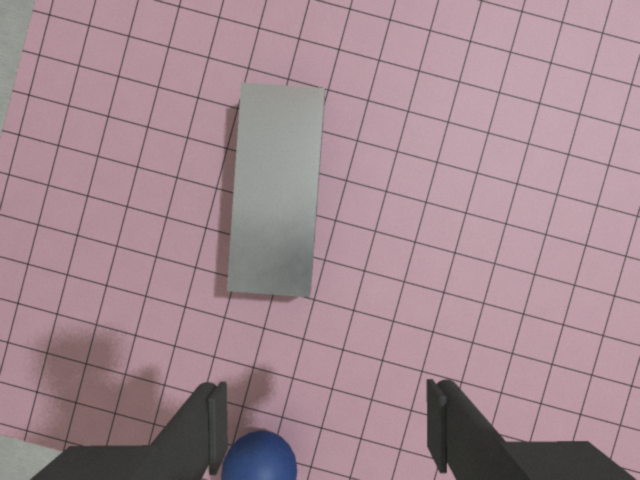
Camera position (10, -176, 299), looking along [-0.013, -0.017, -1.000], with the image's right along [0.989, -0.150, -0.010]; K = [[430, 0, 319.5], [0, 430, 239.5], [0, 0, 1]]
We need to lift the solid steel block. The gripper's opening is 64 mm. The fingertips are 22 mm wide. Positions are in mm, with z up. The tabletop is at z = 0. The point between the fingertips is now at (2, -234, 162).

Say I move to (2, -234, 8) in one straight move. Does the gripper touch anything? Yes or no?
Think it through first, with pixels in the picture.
Path of the gripper's tip: (326, 413) to (325, 318)
Height above the table: 162 mm to 8 mm
Nothing is in the way.
Answer: No
